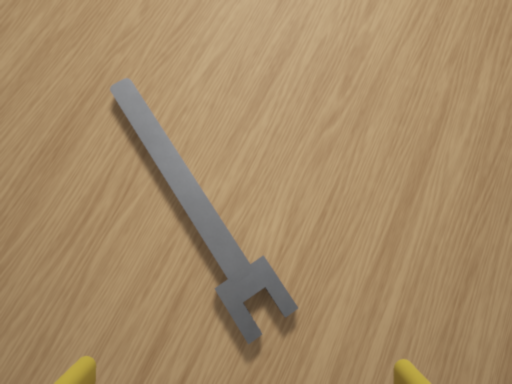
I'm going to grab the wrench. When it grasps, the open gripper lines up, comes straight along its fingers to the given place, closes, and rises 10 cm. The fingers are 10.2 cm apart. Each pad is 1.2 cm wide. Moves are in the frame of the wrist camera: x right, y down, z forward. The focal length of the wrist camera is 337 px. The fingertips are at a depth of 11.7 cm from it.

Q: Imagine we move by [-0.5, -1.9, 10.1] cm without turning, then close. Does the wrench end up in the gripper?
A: No.

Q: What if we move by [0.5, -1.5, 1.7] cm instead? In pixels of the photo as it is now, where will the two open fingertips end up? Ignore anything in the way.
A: [130, 311] and [387, 314]

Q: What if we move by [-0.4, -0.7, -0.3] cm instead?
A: [80, 355] and [382, 358]
